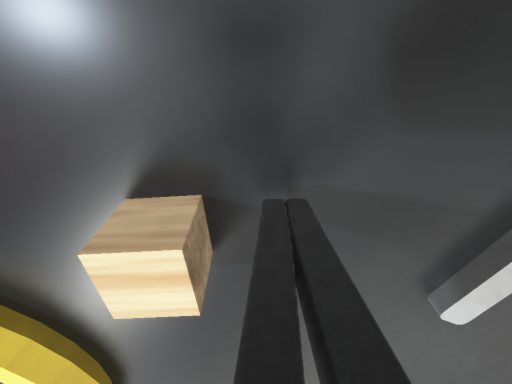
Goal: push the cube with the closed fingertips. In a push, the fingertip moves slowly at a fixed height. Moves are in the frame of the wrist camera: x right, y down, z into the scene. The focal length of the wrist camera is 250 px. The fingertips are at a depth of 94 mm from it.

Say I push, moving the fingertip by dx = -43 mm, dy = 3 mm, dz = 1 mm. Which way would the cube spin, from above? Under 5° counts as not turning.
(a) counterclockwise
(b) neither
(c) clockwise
a

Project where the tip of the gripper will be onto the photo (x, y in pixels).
[171, 222]

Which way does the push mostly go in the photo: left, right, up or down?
left

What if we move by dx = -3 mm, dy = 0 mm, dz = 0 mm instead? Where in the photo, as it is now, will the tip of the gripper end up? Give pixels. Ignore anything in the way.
[277, 215]

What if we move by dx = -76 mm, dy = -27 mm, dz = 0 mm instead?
[82, 144]

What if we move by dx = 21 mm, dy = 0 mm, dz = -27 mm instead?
[374, 224]

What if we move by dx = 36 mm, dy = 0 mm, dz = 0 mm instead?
[379, 215]
